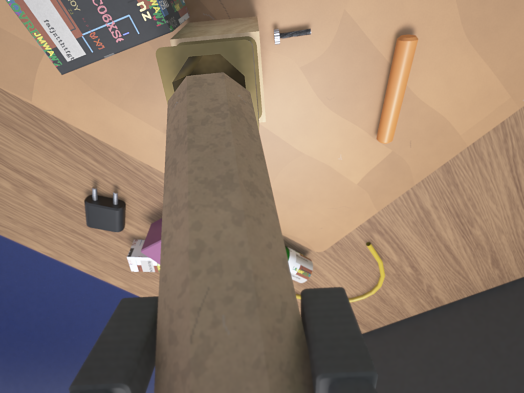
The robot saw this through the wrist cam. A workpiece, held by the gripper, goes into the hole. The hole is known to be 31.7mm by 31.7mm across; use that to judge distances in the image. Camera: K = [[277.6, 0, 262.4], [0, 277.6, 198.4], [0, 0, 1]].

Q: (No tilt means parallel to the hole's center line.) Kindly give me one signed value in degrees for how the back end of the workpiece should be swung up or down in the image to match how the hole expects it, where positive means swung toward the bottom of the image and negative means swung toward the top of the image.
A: -26°

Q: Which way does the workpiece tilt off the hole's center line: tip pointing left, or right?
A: left

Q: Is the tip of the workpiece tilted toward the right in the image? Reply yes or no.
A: no

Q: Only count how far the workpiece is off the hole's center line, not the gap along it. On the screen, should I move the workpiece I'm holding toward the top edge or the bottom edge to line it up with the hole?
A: top

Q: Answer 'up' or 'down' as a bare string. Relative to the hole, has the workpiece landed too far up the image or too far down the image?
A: down
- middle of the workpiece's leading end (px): x=212, y=110
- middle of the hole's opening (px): x=210, y=95
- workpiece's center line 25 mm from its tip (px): x=216, y=156
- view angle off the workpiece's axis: 38°
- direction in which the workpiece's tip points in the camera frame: [-0.16, -0.82, 0.56]
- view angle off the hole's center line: 12°

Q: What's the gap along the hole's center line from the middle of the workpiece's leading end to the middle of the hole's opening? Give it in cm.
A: Hard to tell from nearly end-on: about 0.70 to 2.10 cm. A look from the side would settle it.
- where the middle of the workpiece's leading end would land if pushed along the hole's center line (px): x=217, y=103
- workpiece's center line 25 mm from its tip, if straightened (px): x=201, y=127
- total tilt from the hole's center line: 28°
